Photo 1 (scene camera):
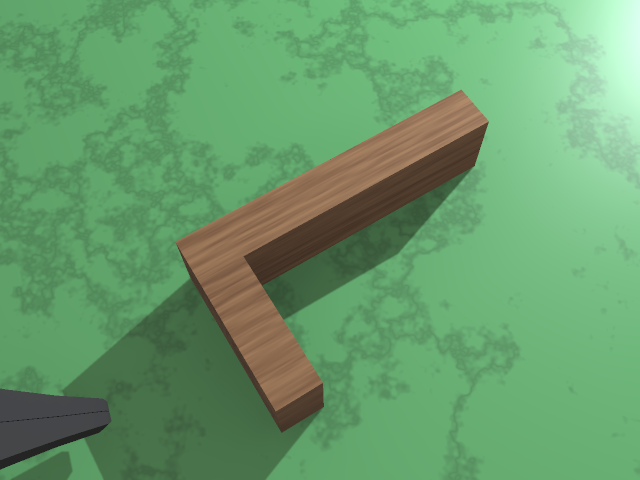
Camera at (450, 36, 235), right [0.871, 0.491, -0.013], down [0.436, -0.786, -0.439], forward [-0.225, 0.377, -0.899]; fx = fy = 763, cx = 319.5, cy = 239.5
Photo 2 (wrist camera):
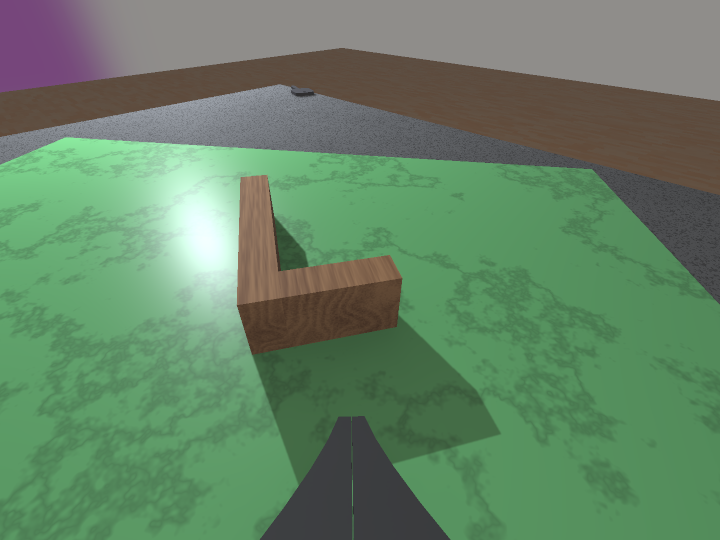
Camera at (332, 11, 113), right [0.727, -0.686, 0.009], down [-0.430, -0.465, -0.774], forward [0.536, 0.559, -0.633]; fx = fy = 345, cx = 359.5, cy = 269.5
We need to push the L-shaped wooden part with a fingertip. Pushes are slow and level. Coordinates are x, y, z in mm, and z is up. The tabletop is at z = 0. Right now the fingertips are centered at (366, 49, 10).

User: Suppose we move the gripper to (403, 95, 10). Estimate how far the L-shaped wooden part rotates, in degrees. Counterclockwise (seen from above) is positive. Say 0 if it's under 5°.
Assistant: 10

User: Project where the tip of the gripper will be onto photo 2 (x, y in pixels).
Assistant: (343, 293)
